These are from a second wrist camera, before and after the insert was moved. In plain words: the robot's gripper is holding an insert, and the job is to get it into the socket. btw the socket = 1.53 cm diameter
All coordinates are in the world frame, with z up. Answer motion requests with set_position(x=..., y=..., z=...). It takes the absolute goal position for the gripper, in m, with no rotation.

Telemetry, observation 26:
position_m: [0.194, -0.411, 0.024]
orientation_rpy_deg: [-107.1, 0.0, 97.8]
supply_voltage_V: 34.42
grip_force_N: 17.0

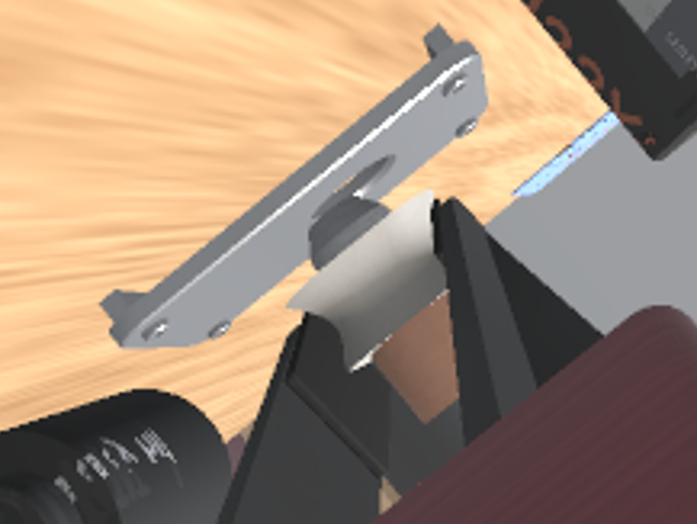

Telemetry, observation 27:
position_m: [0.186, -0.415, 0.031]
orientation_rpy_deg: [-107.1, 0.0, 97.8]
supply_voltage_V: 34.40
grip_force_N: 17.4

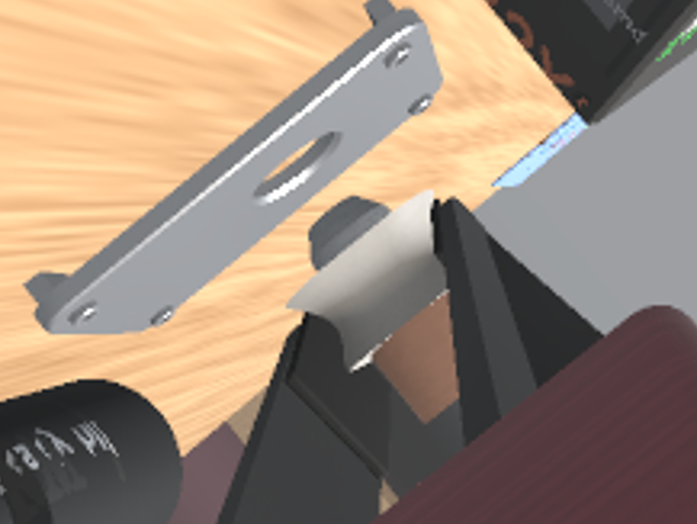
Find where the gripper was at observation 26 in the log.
[0.194, -0.411, 0.024]

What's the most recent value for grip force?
17.4 N
